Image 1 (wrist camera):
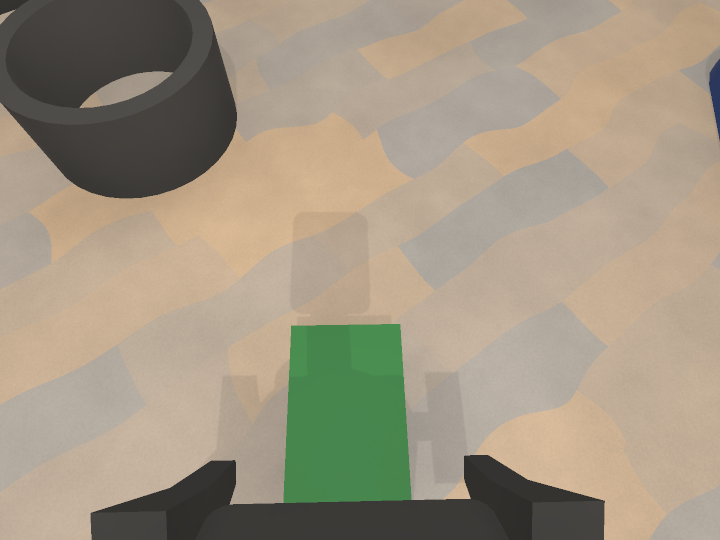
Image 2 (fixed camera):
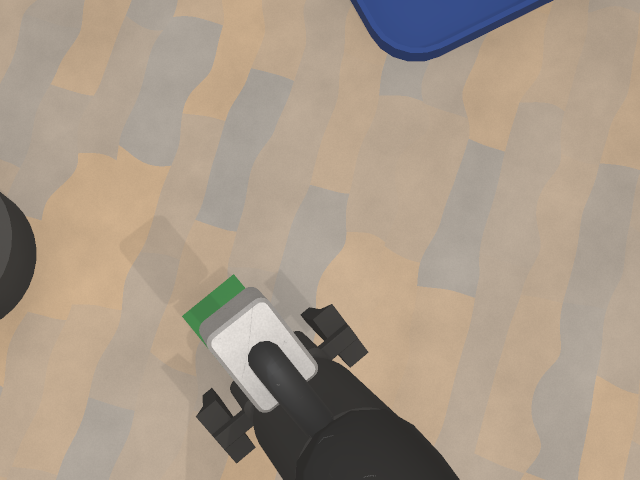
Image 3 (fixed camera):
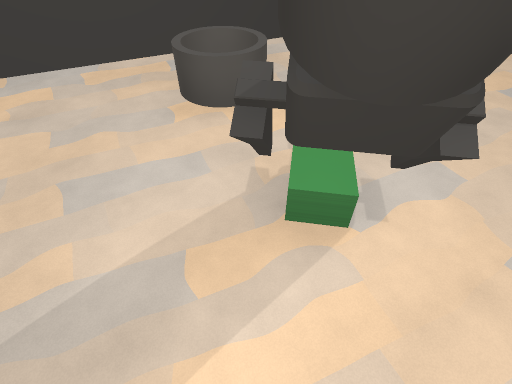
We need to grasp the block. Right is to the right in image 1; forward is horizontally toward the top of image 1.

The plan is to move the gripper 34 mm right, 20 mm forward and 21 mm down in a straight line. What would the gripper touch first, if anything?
The block
